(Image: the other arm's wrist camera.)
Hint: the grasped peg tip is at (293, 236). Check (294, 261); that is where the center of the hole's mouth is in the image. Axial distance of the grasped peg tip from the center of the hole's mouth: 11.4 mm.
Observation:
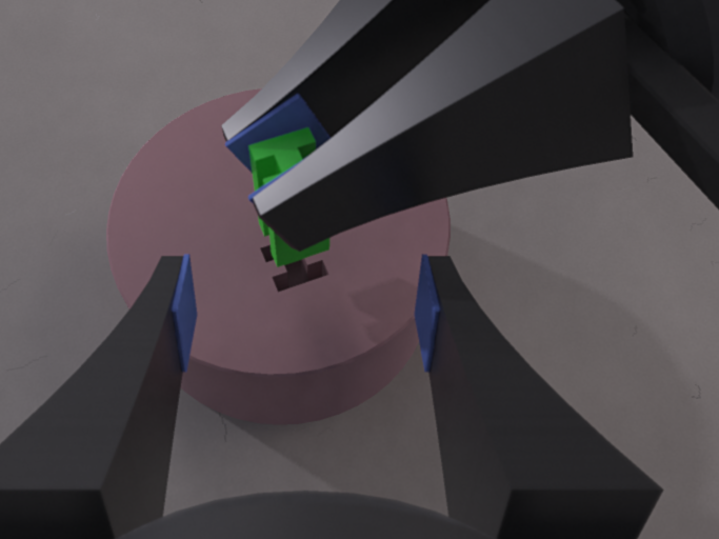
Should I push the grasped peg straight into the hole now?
Yes. It's lined up and straight, so push it straight in.
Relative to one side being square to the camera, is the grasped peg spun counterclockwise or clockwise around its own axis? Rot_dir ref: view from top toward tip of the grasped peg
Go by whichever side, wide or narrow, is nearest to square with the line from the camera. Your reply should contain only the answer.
counterclockwise
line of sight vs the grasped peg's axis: 32°
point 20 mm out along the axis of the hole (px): (291, 216)
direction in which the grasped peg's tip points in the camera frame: [0.01, 0.47, 0.88]
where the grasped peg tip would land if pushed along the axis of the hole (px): (295, 260)
